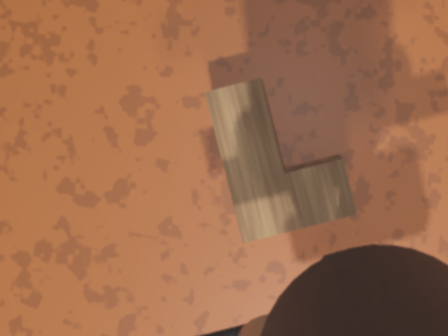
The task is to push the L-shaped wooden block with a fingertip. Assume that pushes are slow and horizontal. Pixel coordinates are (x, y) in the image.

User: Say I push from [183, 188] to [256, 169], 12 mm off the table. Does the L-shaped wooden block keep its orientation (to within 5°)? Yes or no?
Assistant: Yes
